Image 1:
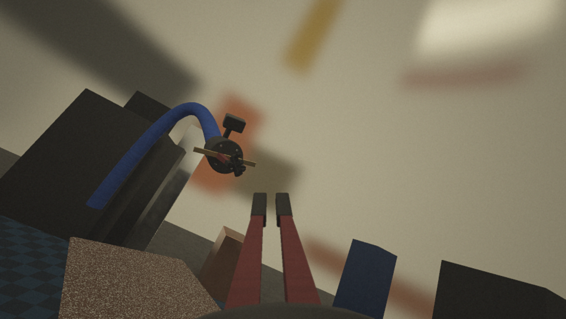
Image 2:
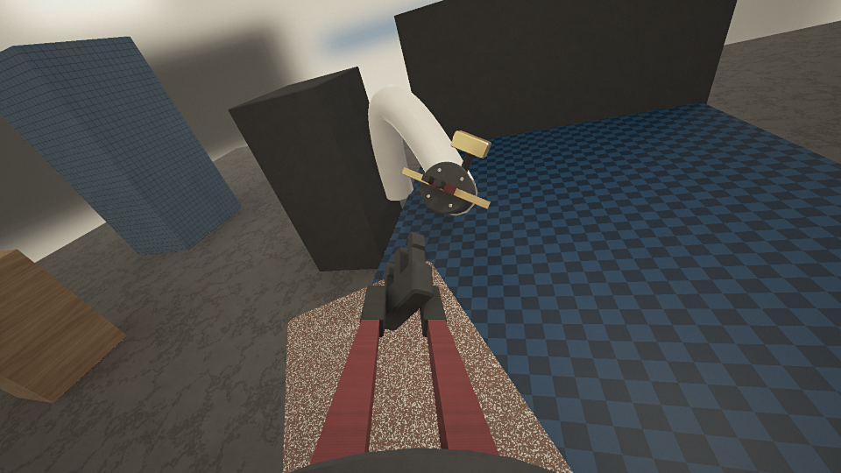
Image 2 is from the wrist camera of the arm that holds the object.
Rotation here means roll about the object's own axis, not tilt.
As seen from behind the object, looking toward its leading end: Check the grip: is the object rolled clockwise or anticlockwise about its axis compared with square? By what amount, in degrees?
clockwise, 25 degrees
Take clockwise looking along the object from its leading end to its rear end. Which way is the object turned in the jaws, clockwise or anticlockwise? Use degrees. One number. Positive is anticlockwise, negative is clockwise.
25
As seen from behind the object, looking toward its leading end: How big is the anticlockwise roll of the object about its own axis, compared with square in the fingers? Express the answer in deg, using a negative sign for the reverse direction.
-25
